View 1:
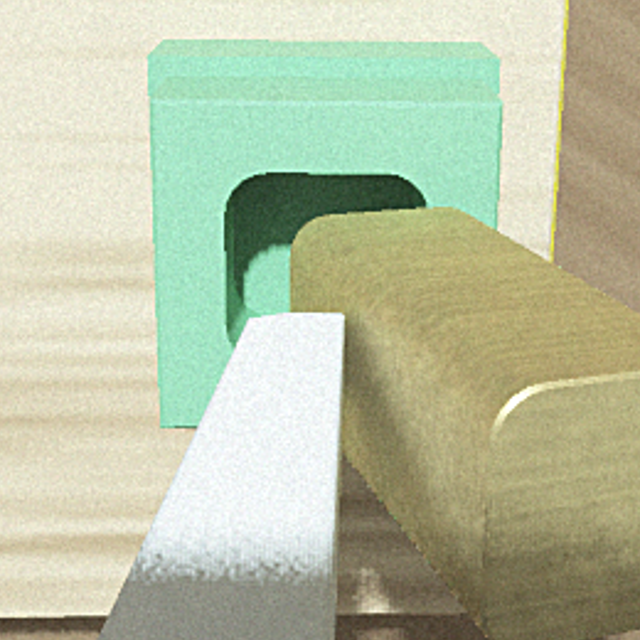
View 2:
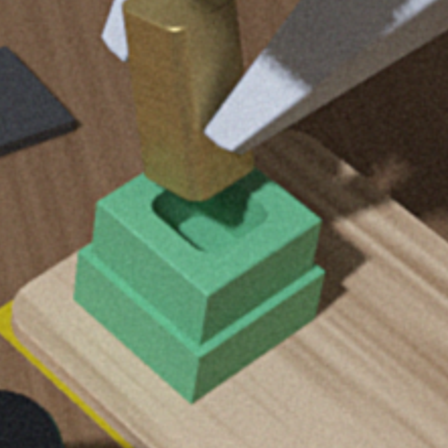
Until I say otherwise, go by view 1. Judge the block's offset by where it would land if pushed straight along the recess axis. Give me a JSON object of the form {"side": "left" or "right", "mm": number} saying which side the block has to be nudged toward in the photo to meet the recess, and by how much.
{"side": "left", "mm": 5}

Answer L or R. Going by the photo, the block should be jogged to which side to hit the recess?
L

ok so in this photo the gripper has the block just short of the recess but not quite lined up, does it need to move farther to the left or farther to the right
farther to the left

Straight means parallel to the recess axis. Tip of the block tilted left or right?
Left

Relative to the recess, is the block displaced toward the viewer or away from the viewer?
Away from the viewer

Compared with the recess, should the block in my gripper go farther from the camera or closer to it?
It should go closer to the camera.

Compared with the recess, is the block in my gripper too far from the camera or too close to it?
It's too far from the camera.

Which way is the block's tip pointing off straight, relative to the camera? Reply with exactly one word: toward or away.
toward
